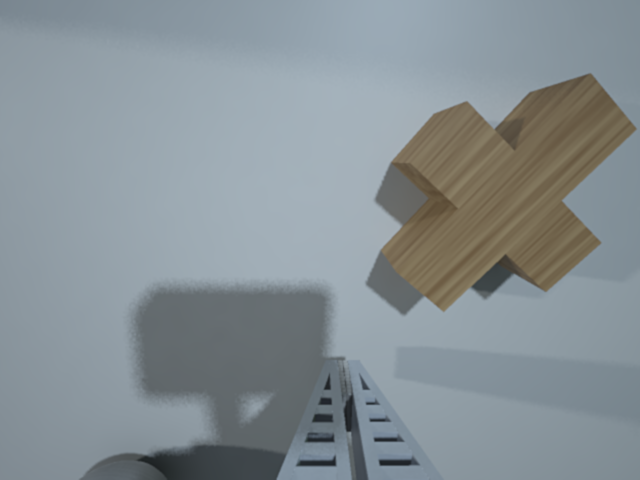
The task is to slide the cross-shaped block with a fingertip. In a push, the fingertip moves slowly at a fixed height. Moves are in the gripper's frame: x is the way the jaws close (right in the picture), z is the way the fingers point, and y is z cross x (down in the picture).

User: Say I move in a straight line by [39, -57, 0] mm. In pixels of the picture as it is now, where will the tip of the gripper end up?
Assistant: [466, 228]

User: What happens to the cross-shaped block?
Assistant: It slides along with almost no turn.

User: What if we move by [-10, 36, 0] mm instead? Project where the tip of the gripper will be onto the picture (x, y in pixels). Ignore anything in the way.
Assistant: [315, 453]

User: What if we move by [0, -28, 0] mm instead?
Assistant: [343, 310]
